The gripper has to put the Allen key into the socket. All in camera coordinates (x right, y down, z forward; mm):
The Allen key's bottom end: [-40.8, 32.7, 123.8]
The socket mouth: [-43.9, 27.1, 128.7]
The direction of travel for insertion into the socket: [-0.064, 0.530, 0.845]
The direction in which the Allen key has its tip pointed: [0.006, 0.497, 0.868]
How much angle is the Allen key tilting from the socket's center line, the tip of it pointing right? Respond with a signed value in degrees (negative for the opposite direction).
4
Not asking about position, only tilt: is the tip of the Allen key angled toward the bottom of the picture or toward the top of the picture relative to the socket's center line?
up
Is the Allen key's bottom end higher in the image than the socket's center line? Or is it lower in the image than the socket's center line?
lower
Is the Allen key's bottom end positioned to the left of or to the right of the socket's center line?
right
